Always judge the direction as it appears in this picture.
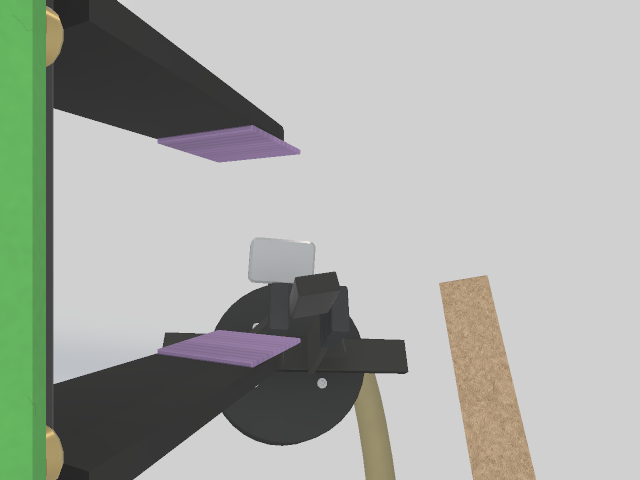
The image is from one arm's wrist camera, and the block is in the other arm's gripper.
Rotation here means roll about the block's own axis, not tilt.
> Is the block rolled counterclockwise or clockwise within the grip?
counterclockwise
